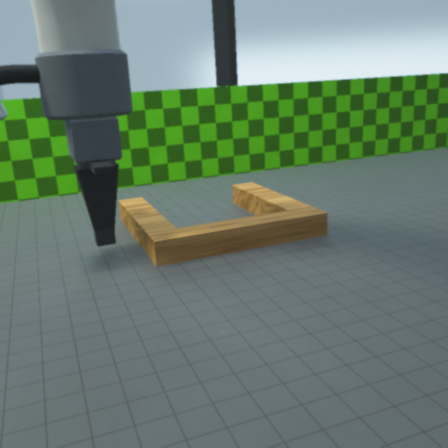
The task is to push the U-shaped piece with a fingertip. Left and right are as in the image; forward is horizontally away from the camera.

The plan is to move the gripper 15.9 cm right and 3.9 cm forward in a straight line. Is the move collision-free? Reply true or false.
false
